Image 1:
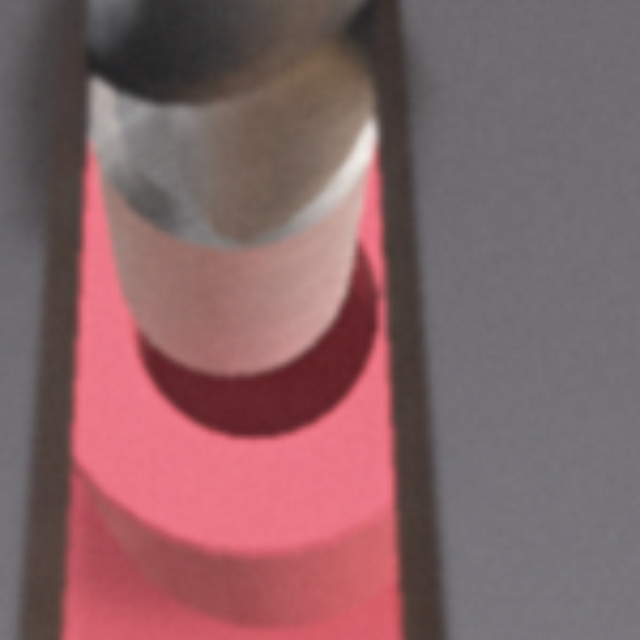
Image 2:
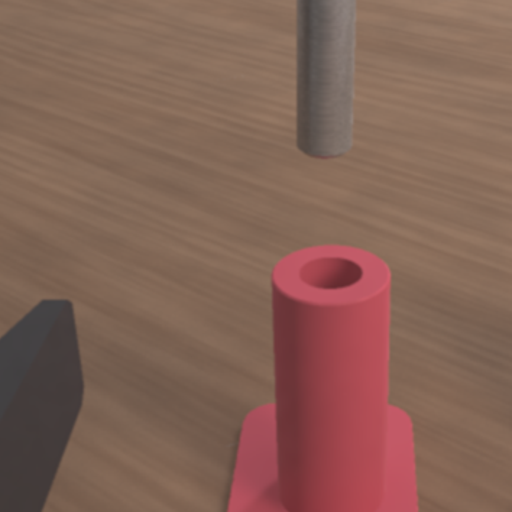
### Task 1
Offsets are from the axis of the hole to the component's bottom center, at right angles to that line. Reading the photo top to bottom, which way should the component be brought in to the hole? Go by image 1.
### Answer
Toward the top
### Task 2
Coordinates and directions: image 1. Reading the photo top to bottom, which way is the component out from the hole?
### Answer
Toward the bottom
